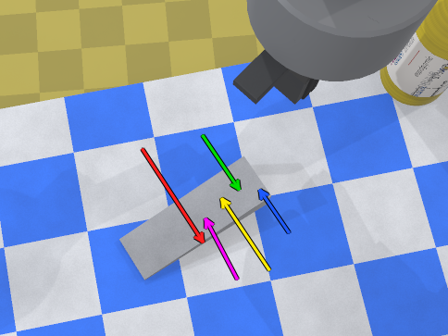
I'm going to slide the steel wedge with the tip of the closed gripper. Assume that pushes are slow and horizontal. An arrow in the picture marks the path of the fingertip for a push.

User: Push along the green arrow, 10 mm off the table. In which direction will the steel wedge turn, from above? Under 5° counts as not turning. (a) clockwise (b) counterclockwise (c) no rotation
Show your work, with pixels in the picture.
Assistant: The push goes from (202, 135) to (238, 188).
In the picture, it goes mostly down.
The center of mass is at (209, 209).
The push's line passes right of the center of mass.
Pushing down, right of the center of mass, turns it clockwise.
Answer: a
